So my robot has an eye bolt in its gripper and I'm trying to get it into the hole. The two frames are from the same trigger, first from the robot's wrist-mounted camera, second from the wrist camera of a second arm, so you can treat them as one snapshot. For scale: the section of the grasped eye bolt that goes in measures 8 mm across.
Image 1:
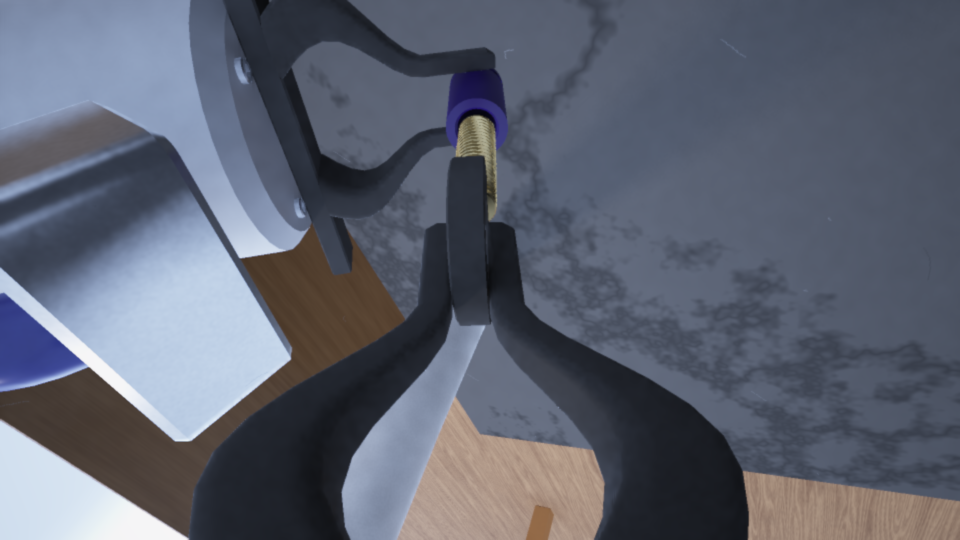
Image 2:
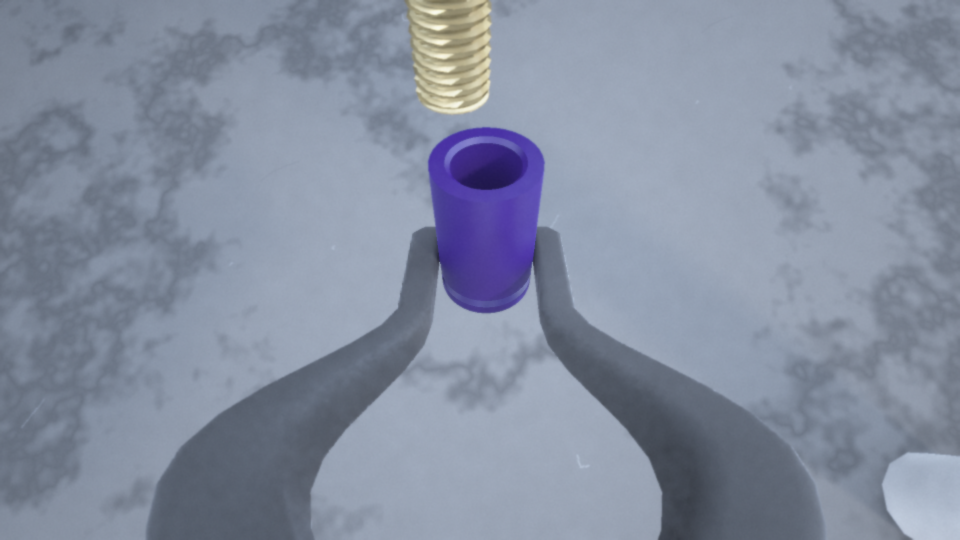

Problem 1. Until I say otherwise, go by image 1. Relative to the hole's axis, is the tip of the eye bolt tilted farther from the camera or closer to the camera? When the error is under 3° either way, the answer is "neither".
neither
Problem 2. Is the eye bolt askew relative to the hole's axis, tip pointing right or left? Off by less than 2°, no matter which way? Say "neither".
neither
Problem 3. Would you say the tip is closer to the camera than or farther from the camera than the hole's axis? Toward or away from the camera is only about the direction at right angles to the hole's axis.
Closer
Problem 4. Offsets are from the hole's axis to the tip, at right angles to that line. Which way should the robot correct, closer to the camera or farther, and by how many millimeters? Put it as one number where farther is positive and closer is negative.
+3.5 mm
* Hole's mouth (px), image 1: (477, 129)
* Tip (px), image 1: (476, 132)
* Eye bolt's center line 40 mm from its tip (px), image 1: (471, 260)
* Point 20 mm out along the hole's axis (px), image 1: (477, 174)
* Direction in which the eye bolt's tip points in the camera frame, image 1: [0.00, -0.70, 0.72]
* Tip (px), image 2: (453, 94)
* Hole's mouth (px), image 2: (486, 161)
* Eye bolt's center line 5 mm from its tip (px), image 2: (451, 48)
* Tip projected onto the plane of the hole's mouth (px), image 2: (457, 160)
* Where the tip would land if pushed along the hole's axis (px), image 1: (476, 114)
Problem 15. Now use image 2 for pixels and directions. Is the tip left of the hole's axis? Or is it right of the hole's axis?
Left
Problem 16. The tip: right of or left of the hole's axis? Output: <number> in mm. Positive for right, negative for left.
-3.5
